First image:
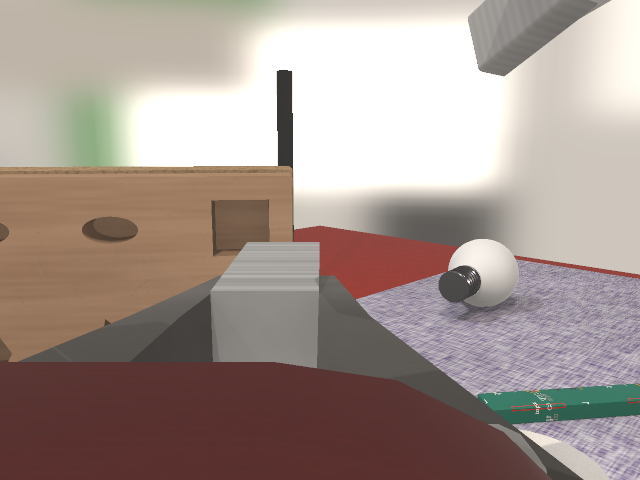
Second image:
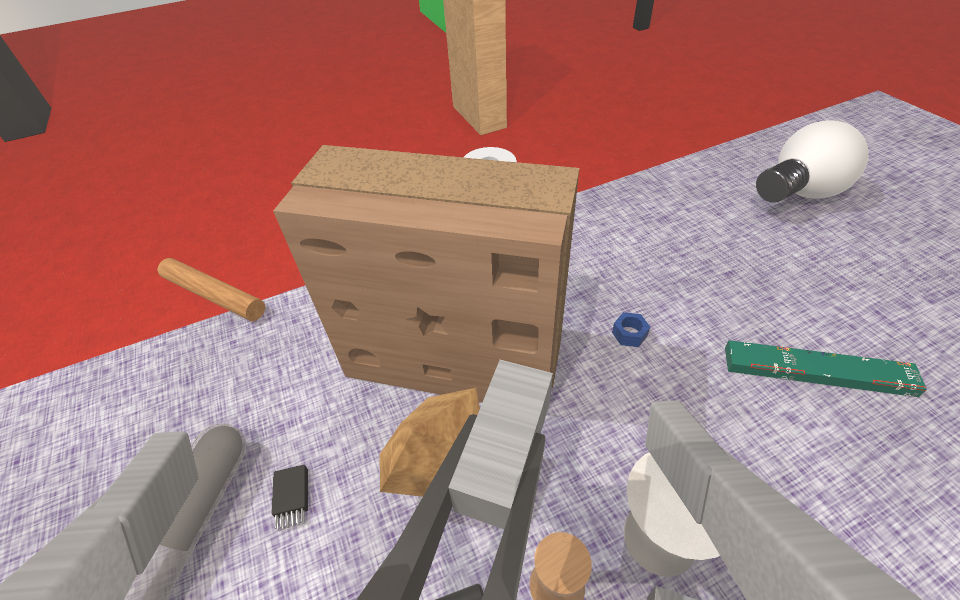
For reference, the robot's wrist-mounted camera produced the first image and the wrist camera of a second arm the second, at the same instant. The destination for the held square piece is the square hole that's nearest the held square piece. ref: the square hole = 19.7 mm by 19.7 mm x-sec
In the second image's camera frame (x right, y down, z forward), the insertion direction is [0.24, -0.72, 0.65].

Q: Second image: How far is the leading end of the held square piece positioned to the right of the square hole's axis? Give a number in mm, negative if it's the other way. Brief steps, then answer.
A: Leading end at (525, 381), square hole at (514, 273)
Gap along the axis ≈ 48.0 mm
Pushed straight in, it lands at (546, 287)
Its miss has a component of 33.6 px to the right
Scale that way ≈ 2.39 px/mm
Offset = 33.6 / 2.39 = 14.1 mm
Final answer: 14.1

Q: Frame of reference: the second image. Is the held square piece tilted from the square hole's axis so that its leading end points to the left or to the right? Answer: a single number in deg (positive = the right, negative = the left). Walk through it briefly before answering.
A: Leading end at (525, 381)
30 mm back along its center line: (499, 456)
If it were straight, that would be at (508, 458)
The difference has a component of 9.5 px to the left
At about 3.12 px/mm, that's 9.5 / 3.12 = 3.0 mm
Its back end leans asin(3.0 / 30) = 6° that way, so its leading end points to the right
Final answer: 6

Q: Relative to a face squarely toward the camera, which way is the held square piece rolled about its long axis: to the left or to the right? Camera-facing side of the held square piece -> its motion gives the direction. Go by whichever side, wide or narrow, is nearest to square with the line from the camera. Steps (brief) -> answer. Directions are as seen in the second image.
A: Across its leading end, its midline runs from (500, 374) to (551, 388)
Square to the camera, that would run from (500, 372) to (550, 390)
So it's rolled about 10° to the left
Final answer: Left

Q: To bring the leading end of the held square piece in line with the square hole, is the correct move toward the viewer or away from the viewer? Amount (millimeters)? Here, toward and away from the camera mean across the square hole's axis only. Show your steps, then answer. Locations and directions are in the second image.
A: Leading end at (525, 381), square hole at (514, 273)
Gap along the axis ≈ 48.0 mm
Pushed straight in, it lands at (546, 287)
Its miss has a component of 6.5 px away from the viewer
Scale that way ≈ 1.66 px/mm
Offset = 6.5 / 1.66 = 3.9 mm
Final answer: 3.9 mm toward
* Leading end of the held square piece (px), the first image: (283, 277)
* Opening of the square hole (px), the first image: (240, 228)
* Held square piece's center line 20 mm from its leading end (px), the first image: (278, 298)
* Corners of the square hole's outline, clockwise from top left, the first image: (211, 200), (268, 199), (269, 255), (213, 256)
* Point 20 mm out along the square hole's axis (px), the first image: (238, 238)
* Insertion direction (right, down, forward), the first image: [-0.10, -0.18, 0.98]
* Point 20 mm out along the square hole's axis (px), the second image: (505, 308)
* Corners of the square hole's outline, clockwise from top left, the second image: (491, 252), (539, 258), (537, 292), (492, 286)
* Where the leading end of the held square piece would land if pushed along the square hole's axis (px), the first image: (279, 244)

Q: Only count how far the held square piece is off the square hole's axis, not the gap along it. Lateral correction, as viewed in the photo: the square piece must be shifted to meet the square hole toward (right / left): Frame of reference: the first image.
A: Left

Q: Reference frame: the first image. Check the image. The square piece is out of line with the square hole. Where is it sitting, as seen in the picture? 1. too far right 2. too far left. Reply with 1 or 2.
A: 1

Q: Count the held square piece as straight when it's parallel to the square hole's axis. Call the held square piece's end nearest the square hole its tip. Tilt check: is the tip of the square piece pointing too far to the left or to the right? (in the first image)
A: right

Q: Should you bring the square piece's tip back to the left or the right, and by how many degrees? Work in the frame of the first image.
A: The left, 6°
